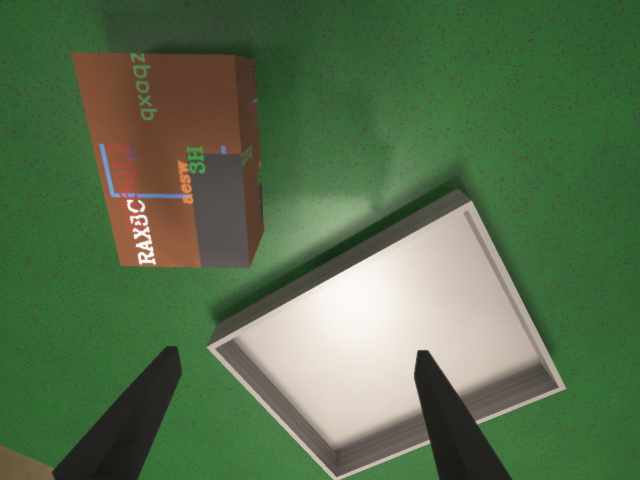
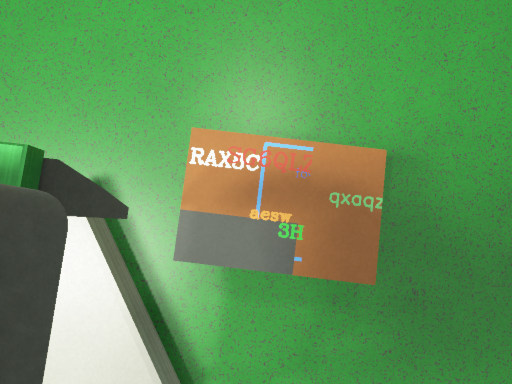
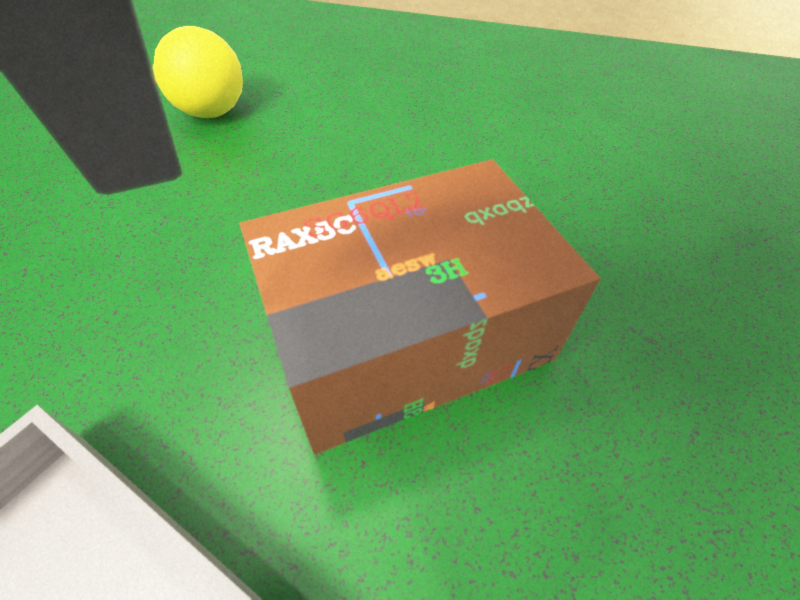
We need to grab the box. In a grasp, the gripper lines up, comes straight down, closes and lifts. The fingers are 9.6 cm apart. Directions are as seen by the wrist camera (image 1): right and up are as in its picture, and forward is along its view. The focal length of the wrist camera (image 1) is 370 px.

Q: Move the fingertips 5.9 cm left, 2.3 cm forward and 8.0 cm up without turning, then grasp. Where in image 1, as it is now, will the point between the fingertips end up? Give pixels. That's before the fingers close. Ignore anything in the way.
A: (176, 175)

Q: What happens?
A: The fingers miss it, and close on air.

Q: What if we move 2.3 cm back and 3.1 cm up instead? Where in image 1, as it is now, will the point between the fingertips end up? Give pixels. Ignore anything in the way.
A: (293, 294)

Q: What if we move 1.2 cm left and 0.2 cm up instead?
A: (267, 356)
